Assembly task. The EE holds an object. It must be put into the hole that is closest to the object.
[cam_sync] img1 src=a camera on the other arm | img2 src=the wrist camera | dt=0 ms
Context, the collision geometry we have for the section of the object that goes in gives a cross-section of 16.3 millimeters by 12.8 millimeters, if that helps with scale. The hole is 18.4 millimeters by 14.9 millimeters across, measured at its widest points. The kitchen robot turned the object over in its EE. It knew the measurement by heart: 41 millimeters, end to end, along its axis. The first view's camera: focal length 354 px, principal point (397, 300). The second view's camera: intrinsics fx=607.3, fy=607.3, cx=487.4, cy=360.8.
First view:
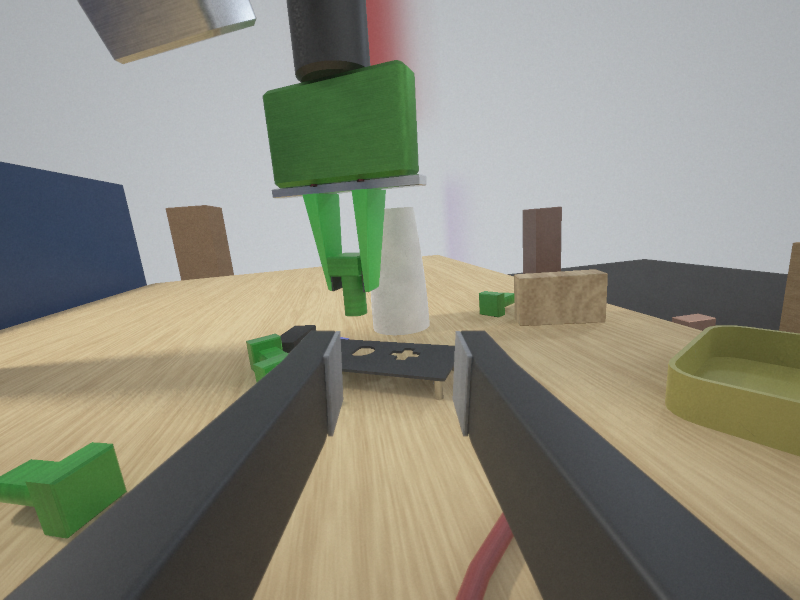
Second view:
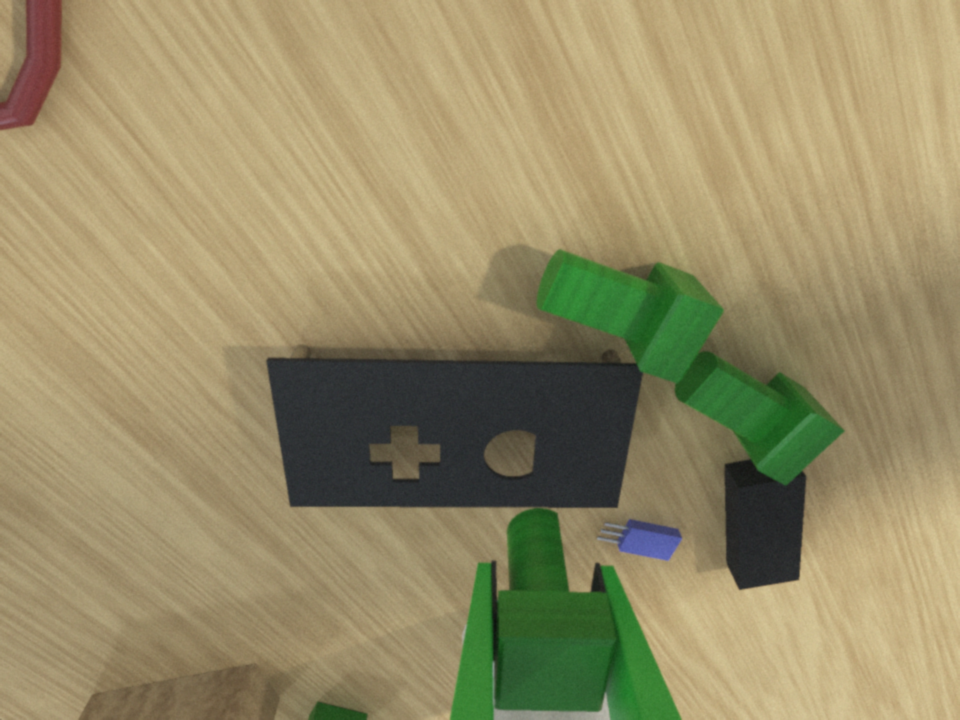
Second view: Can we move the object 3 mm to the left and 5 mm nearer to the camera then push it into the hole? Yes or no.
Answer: Yes. It's already straight, so go ahead.
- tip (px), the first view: (355, 313)
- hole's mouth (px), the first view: (361, 350)
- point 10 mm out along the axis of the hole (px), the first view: (360, 337)
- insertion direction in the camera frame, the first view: [0.08, 0.97, 0.22]
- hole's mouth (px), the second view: (515, 455)
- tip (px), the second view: (537, 531)
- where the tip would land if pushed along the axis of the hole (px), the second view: (528, 468)
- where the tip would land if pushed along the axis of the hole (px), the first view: (359, 347)

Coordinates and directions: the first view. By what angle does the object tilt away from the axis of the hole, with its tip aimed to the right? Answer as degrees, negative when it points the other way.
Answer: -1

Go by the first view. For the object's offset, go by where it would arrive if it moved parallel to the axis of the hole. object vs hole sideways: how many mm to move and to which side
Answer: 1 mm, right

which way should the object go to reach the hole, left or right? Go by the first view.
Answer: right
